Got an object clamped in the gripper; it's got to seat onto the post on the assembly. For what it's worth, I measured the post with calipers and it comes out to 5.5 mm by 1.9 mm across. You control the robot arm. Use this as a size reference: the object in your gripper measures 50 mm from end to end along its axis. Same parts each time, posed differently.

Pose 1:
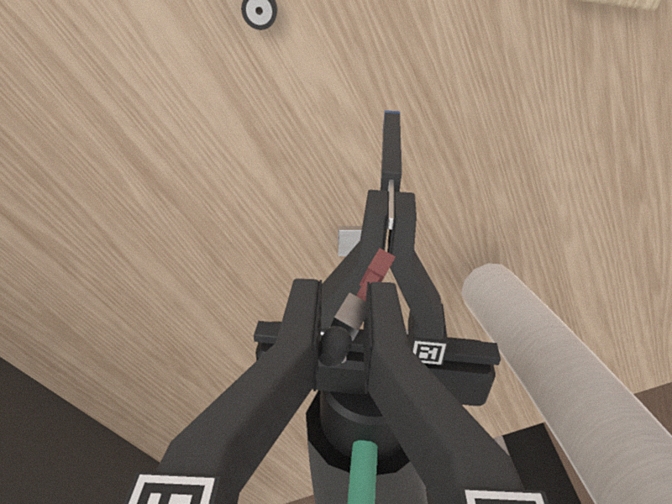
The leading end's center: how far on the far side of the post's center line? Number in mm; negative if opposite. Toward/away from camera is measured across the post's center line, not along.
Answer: 3
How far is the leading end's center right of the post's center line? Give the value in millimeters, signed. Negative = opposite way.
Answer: -3
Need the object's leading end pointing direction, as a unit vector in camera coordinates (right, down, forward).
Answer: [0.42, -0.59, 0.69]

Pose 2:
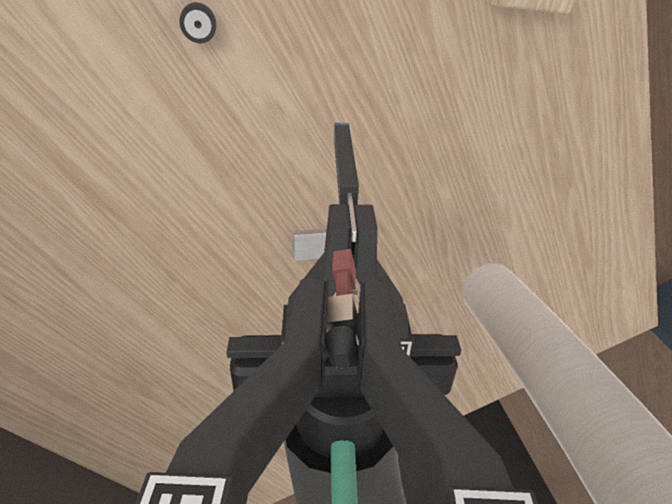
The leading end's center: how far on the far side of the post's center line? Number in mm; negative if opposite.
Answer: -7
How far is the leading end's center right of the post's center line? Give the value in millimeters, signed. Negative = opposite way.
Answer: -5
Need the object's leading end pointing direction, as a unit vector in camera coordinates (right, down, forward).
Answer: [0.03, -0.59, 0.81]

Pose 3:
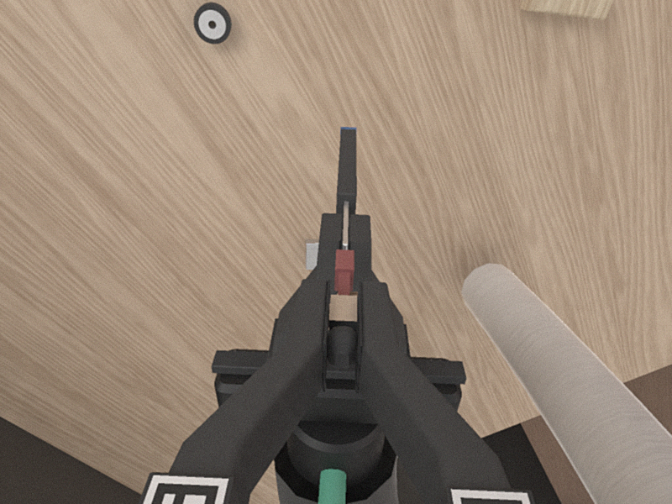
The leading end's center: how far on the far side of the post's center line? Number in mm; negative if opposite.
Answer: 0
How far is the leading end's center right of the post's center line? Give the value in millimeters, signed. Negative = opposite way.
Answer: 0
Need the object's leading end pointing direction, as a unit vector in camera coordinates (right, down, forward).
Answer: [0.03, -0.59, 0.81]

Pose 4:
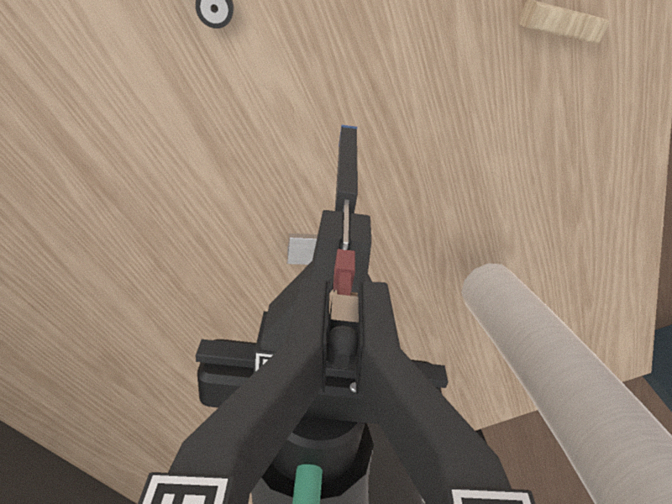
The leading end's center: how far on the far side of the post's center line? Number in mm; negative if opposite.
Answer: 0
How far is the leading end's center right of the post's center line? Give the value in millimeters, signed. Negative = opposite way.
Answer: 0
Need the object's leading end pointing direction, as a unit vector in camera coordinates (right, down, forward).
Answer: [0.03, -0.59, 0.81]

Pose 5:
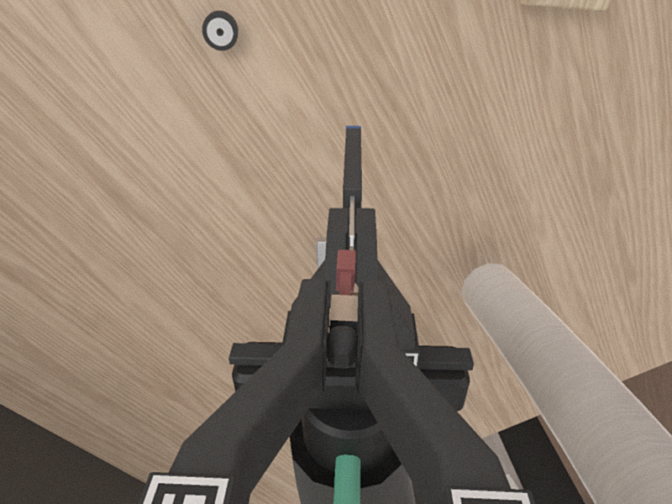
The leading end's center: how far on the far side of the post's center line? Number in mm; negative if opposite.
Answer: -3
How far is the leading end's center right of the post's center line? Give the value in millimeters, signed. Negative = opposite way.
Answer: -2
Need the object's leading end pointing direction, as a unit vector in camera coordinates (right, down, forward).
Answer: [0.05, -0.58, 0.81]

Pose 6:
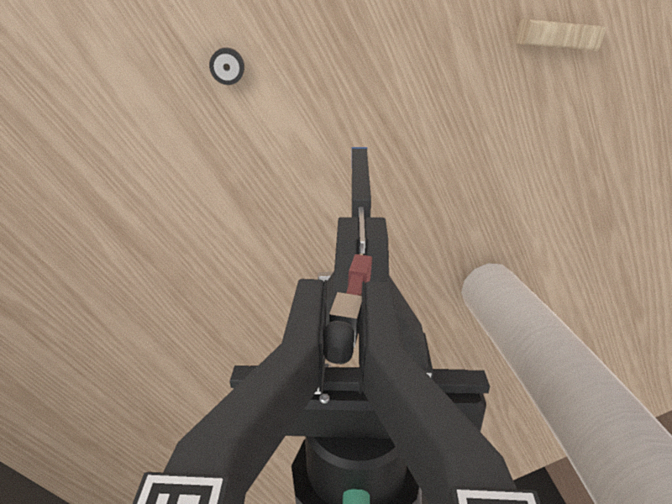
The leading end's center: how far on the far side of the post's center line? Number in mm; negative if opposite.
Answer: 2
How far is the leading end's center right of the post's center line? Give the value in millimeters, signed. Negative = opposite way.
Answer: 0
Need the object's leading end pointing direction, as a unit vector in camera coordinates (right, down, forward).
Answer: [0.22, -0.50, 0.84]

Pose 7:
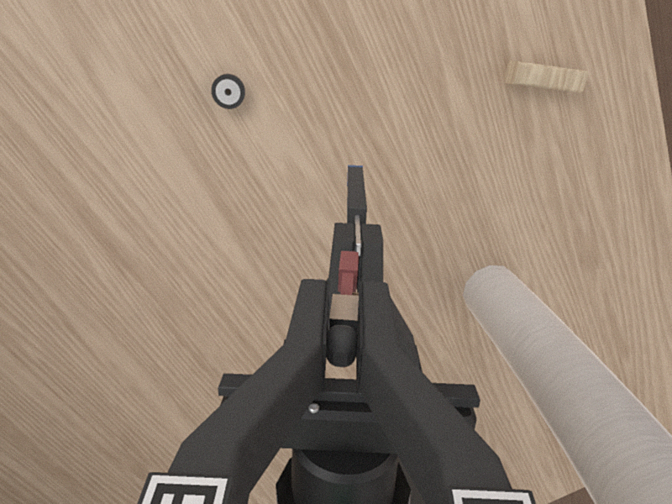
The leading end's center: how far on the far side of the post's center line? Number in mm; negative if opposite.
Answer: -1
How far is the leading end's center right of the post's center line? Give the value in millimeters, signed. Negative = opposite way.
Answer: -4
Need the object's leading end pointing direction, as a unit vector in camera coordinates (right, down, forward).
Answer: [0.08, -0.56, 0.82]

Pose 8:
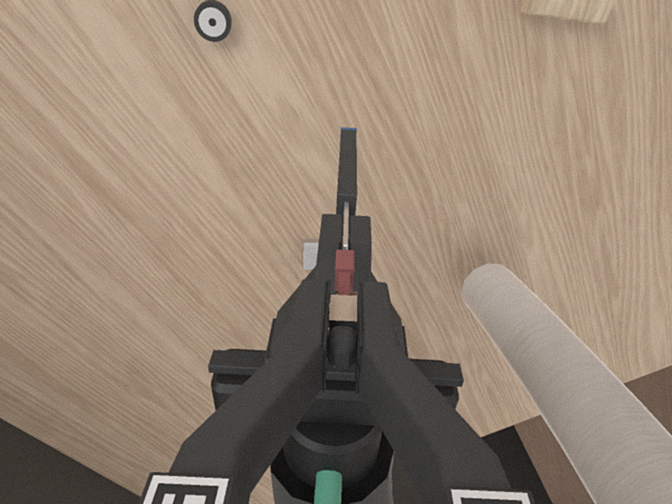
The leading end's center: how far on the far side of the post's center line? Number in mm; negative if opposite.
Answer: 0
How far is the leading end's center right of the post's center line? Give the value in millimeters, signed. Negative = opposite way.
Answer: 0
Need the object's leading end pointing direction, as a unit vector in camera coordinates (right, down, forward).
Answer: [0.03, -0.59, 0.81]
